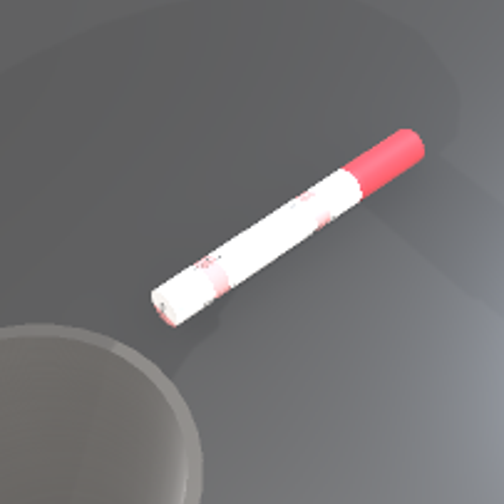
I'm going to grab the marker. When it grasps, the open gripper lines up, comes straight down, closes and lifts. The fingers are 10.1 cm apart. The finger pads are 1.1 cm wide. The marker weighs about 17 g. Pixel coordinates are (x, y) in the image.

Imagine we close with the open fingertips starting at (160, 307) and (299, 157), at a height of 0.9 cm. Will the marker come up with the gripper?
No.
